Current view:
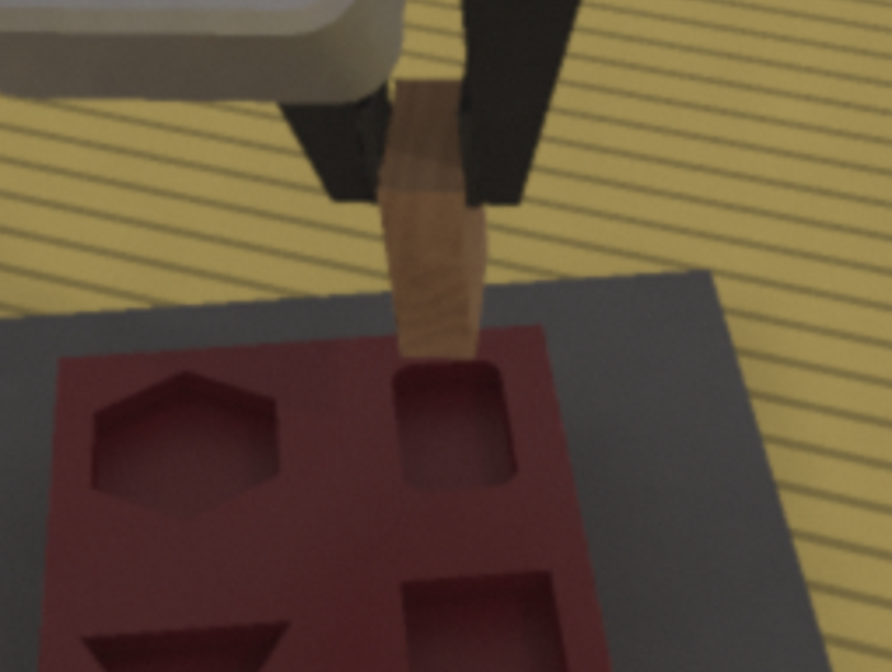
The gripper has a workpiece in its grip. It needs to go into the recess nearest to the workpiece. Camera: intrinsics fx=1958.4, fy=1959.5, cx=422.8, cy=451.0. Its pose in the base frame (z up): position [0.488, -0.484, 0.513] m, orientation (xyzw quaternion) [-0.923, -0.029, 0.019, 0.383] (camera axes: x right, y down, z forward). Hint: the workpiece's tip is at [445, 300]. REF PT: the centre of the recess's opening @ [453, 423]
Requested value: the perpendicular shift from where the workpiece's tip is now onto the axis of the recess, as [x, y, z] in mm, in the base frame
[1.0, 2.9, 0.0]
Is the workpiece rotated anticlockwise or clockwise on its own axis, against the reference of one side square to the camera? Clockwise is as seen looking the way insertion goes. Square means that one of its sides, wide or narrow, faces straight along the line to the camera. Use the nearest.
clockwise
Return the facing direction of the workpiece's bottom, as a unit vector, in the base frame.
[0.06, 0.14, -0.99]
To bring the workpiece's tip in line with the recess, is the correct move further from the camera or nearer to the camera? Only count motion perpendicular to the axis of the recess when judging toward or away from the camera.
further
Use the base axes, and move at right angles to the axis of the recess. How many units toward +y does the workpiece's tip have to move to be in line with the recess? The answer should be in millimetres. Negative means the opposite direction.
+2.9
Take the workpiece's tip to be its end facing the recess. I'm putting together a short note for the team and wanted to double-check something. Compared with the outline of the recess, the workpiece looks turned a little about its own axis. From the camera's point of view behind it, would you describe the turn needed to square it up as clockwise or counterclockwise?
Counterclockwise
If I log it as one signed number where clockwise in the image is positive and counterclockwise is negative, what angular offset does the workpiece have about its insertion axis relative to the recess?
12°
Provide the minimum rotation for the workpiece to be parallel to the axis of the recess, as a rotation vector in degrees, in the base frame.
[-8, 4, 0]
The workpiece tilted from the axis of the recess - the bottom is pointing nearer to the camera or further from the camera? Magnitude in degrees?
8° further
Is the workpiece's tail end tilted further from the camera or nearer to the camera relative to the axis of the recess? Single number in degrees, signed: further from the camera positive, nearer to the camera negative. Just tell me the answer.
-8
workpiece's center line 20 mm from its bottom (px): [435, 210]
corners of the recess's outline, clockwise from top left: [389, 365], [498, 358], [520, 484], [404, 493]
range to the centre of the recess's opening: 32.5 cm
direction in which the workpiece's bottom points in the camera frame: [0.08, 0.60, 0.79]
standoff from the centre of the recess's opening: 28.9 mm
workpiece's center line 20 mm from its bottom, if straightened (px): [444, 197]
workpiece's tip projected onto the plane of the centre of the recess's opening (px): [446, 435]
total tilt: 9°
